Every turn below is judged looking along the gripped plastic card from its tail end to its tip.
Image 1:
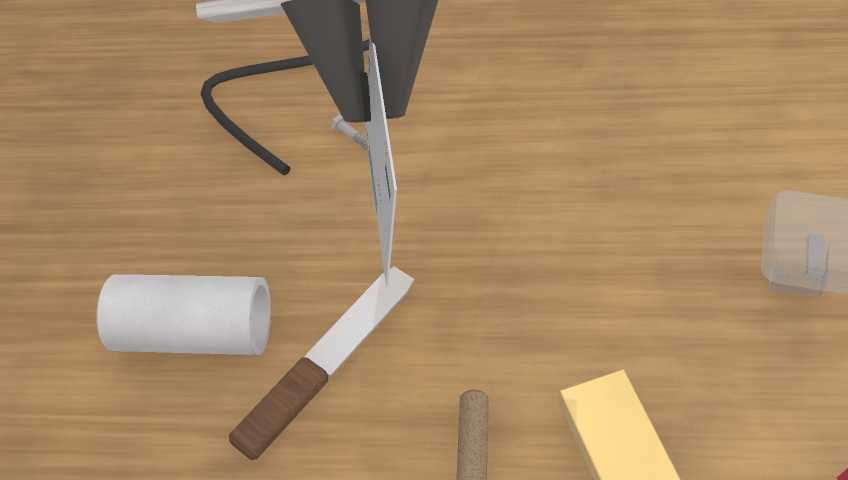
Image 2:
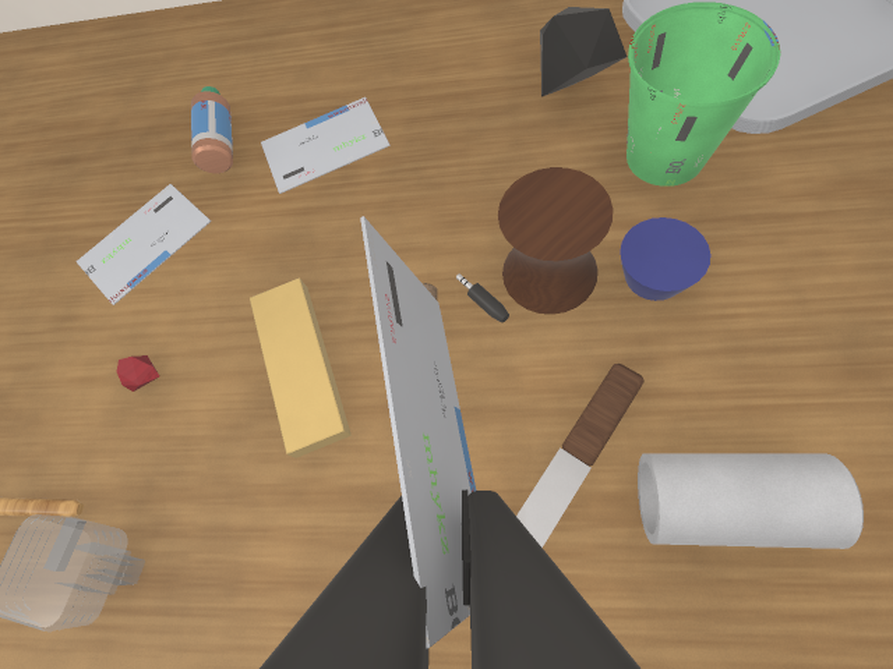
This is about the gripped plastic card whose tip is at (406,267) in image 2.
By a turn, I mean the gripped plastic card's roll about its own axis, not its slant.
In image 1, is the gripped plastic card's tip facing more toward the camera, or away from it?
toward
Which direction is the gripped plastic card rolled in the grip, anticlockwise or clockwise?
anticlockwise
